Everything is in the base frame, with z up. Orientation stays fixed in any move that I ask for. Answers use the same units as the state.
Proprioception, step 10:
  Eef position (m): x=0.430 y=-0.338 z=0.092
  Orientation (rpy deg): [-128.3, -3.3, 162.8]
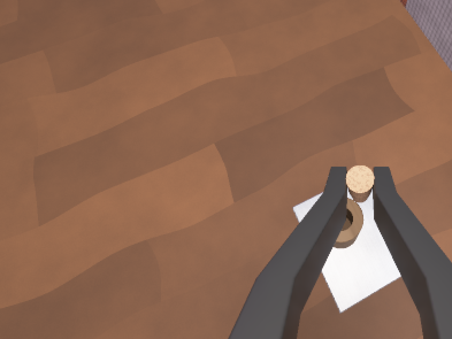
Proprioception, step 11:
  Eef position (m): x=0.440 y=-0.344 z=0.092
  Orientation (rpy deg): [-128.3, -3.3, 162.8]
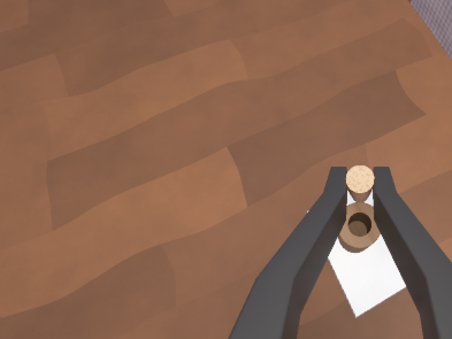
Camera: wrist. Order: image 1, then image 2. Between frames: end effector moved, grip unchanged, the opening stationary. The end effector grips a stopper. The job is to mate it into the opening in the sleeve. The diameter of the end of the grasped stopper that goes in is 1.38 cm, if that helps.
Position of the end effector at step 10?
x=0.430 y=-0.338 z=0.092
